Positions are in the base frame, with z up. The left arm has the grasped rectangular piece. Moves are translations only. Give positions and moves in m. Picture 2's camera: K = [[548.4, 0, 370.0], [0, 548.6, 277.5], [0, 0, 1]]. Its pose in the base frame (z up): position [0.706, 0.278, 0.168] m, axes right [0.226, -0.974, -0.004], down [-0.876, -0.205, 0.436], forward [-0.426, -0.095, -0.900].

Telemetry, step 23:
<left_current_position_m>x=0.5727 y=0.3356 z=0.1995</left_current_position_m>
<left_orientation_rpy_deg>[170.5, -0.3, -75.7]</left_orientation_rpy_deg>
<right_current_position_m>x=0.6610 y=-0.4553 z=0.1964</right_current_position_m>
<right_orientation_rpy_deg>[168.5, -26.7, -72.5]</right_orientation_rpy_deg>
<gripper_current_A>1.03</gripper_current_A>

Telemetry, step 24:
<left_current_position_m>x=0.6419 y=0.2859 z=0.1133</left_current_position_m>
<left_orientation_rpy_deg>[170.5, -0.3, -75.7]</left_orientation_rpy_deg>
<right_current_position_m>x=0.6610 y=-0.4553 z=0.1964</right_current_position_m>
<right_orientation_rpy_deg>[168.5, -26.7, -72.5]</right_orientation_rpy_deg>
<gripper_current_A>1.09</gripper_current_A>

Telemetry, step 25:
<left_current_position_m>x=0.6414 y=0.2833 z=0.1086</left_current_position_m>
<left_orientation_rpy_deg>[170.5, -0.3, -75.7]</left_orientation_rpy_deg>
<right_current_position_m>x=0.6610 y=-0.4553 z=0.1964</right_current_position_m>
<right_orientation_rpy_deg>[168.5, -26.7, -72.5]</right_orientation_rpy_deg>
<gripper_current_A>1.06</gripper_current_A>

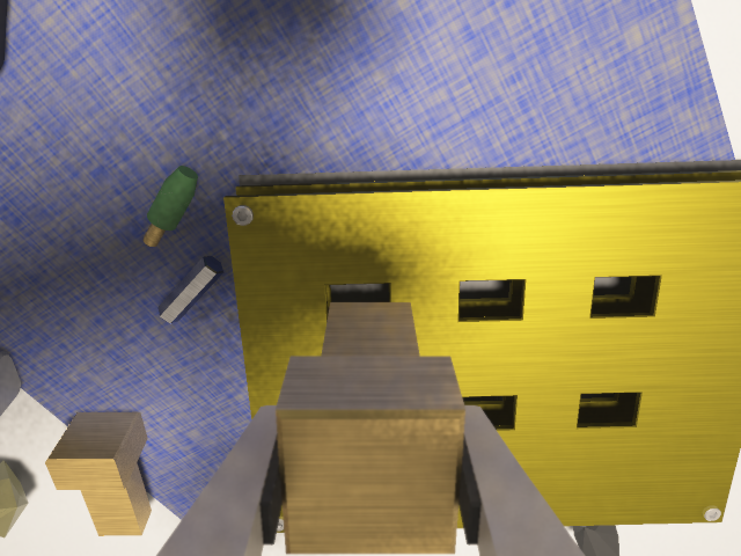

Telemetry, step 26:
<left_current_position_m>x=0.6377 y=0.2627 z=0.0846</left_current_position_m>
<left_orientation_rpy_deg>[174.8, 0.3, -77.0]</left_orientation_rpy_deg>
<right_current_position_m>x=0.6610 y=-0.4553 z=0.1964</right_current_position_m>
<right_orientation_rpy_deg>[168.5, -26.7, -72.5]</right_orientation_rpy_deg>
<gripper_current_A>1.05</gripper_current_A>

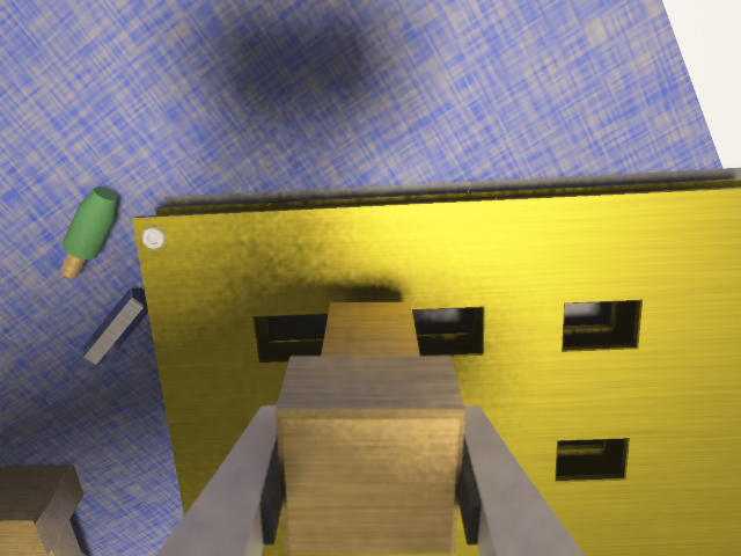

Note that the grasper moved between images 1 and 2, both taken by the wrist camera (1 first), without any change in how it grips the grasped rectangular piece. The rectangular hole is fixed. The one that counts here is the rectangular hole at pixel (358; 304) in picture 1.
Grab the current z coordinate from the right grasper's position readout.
0.1964
